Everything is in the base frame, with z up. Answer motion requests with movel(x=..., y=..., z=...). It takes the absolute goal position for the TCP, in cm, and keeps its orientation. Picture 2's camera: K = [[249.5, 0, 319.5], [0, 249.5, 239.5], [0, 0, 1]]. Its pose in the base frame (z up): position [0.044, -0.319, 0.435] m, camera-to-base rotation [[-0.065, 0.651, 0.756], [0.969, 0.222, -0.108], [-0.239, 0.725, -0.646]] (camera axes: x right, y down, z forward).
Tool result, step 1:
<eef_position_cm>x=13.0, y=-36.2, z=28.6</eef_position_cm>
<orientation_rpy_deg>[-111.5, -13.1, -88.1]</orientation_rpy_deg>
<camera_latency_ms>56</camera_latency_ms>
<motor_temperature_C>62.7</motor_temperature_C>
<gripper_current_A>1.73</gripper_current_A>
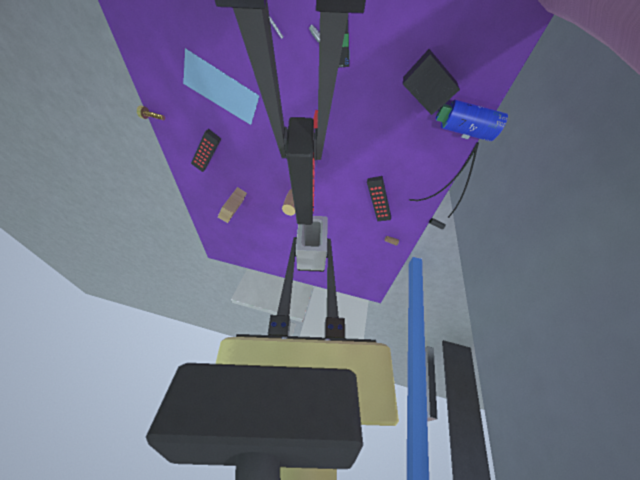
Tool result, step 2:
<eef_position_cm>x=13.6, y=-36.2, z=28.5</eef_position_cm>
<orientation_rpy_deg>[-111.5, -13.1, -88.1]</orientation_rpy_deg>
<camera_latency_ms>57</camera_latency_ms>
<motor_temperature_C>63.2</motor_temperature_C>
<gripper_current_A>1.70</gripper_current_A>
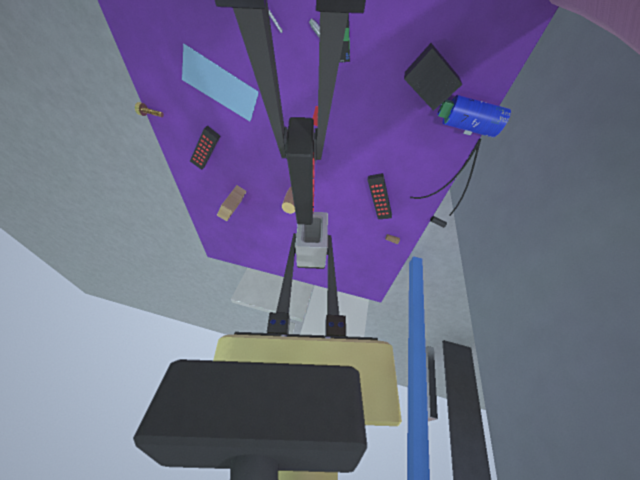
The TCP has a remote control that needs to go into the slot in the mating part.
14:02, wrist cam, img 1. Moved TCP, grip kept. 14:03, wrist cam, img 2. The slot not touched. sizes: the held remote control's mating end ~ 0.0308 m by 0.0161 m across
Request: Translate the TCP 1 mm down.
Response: movel(x=13.6, y=-36.2, z=28.4)
